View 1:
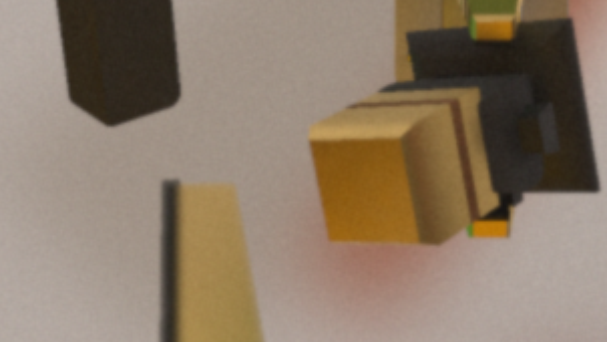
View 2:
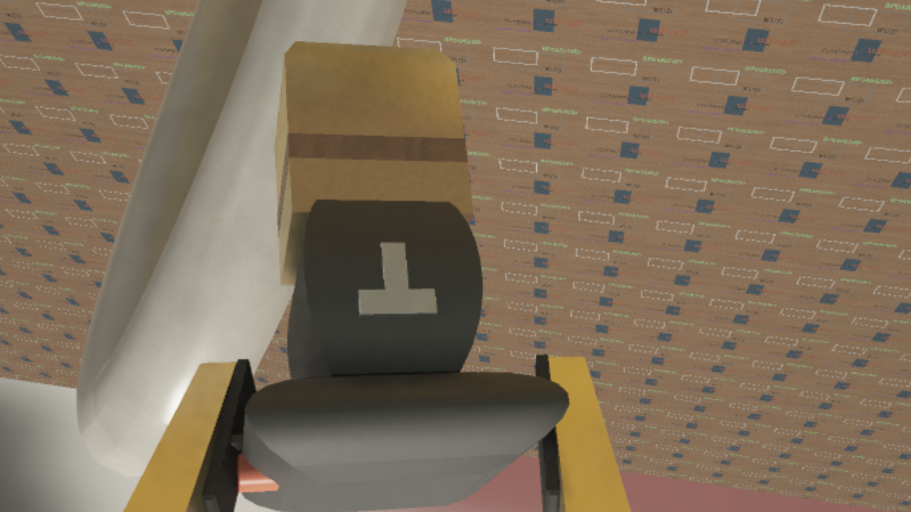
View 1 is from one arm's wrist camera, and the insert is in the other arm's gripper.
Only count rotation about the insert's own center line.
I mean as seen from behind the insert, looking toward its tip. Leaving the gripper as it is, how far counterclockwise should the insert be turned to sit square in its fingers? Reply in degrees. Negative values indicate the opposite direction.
+15
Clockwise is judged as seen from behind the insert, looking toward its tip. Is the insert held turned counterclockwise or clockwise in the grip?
clockwise
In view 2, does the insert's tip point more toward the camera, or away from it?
away
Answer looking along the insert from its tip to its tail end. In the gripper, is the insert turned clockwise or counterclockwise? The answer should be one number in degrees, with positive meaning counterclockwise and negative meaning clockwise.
+15
